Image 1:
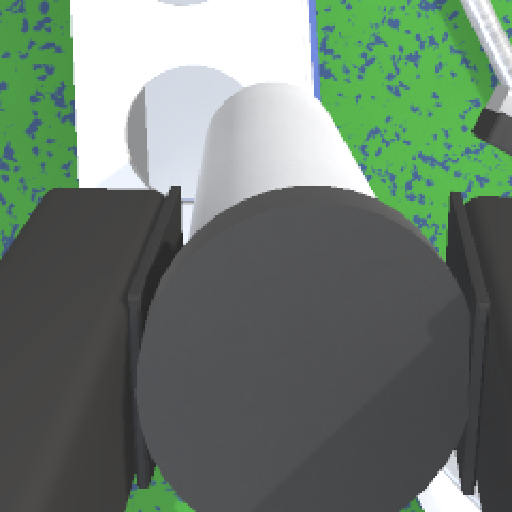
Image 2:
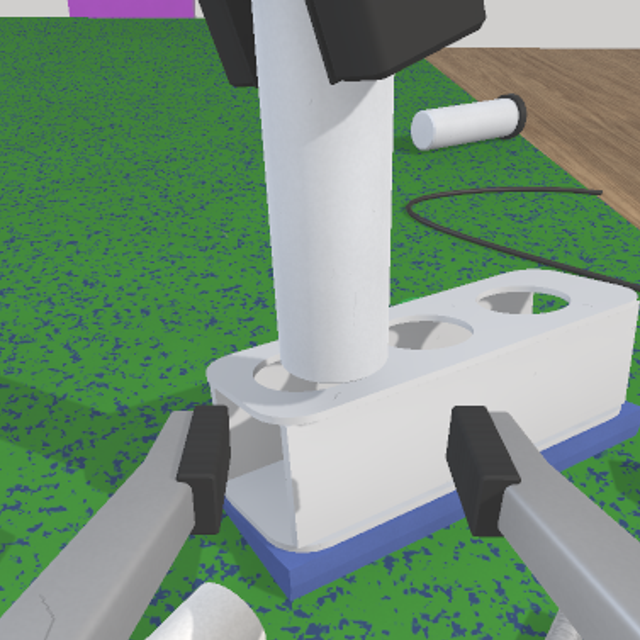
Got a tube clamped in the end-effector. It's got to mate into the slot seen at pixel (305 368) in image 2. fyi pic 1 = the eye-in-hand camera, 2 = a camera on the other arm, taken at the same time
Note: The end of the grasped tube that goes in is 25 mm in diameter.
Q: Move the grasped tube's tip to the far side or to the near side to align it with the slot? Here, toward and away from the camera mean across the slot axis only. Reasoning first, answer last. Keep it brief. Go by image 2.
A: Image 2: tip at (333, 358), slot at (305, 368)
Image 1: tip at (271, 146), slot at (192, 134)
Let g be the gap along the axis, d the offset away from image 2's camera, and s the offset to the right in image 2
s ≈ 7.1 mm
In image 2 it looks 2.0 mm out along the axis: 0.92 g + 0.4 d - 0.01 s = 2.0
In image 1 it looks 12.2 mm across the axis (right is positive): -0.96 d - 0.29 s = 12.2
Solving: g = 8.7 mm, d = -14.9 mm
So: Far side

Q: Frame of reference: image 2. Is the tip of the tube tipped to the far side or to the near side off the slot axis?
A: Far side

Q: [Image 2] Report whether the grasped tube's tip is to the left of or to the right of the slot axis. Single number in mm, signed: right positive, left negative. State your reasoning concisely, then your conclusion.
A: Tip at (333, 358), slot at (305, 368)
Gap along the axis ≈ 8.6 mm
Pushed straight in, it lands at (335, 391)
Its miss has a component of 28.5 px right
Scale that way ≈ 4.02 px/mm
Offset = 28.5 / 4.02 = 7.1 mm
So: 7.1

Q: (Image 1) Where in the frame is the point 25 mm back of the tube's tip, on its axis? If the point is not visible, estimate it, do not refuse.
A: (278, 185)

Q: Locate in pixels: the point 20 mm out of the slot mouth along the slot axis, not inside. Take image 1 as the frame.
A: (171, 155)

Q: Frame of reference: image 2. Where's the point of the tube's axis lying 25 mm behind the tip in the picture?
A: (330, 256)

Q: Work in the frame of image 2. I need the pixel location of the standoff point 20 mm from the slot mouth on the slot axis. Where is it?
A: (299, 294)

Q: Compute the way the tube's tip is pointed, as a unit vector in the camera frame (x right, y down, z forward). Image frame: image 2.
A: [0.07, 0.82, 0.56]

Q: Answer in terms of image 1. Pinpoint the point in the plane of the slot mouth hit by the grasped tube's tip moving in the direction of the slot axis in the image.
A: (274, 138)

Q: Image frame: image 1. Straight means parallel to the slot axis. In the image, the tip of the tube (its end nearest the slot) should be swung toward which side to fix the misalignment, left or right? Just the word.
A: right
